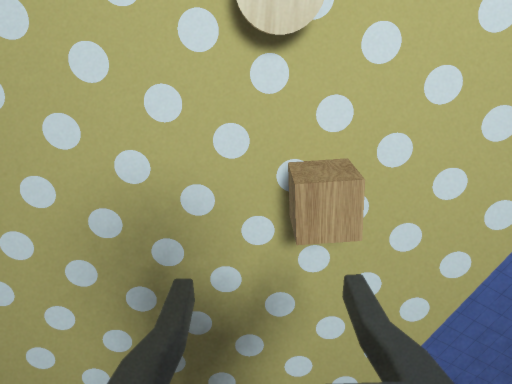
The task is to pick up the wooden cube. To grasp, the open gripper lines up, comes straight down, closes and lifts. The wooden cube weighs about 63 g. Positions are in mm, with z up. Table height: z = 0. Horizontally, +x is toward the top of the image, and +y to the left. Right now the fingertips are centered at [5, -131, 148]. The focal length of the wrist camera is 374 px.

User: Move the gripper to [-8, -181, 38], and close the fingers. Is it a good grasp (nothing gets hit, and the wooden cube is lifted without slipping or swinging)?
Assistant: Yes.
